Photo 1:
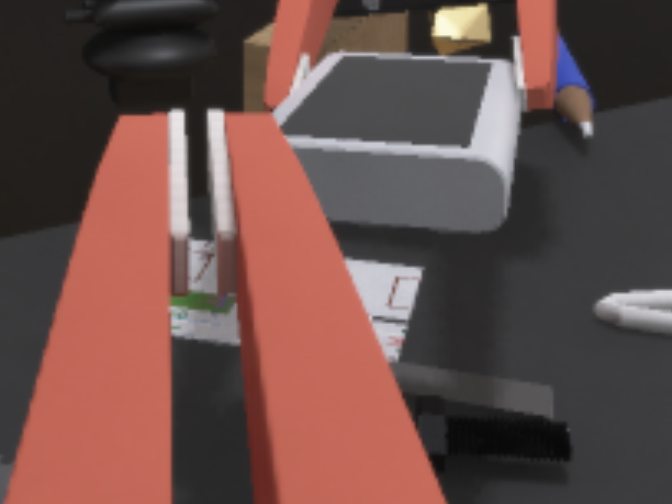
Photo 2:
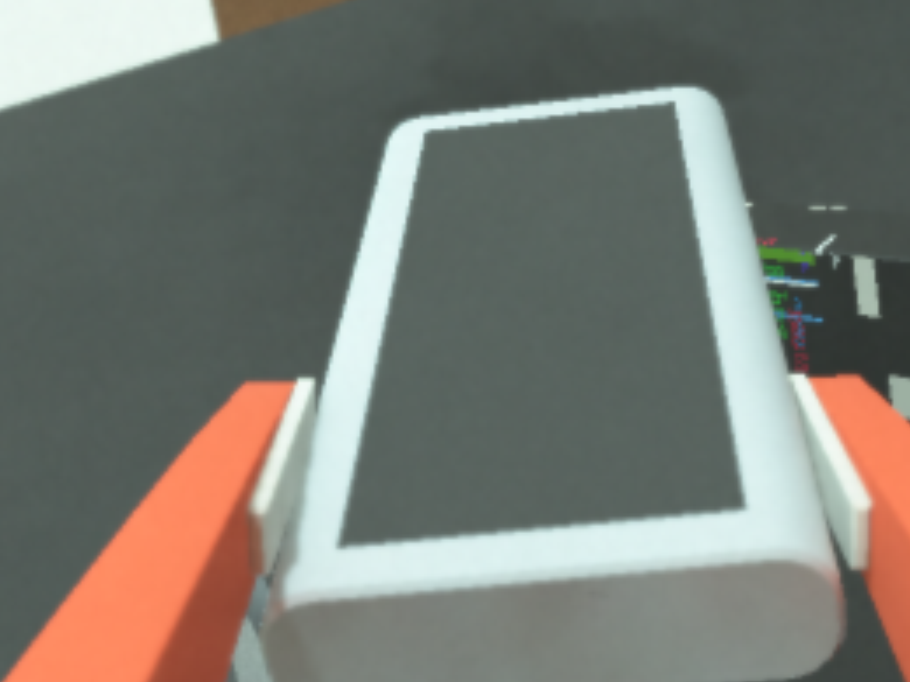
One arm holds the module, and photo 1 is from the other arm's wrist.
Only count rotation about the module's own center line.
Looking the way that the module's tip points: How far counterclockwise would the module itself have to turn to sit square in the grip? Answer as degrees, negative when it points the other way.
-7
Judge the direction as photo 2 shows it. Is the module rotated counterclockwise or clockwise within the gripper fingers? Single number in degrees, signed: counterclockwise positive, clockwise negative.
7
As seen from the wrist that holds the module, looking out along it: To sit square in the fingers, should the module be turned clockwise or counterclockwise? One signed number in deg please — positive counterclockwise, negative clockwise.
-7
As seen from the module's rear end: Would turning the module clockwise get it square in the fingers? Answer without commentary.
yes
